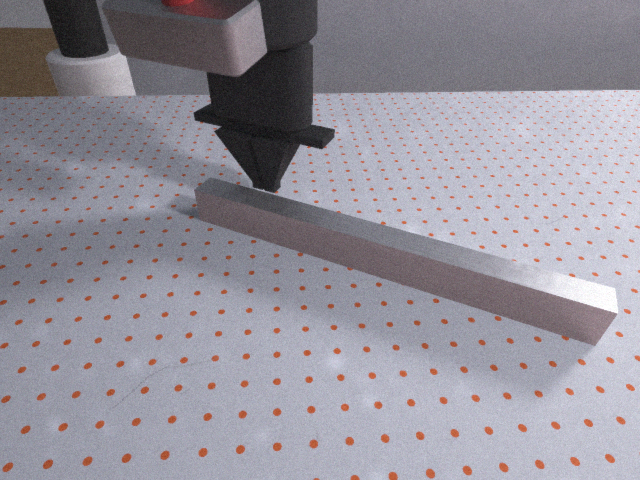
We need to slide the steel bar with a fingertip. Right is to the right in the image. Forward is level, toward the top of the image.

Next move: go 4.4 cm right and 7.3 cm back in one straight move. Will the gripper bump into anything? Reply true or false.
true
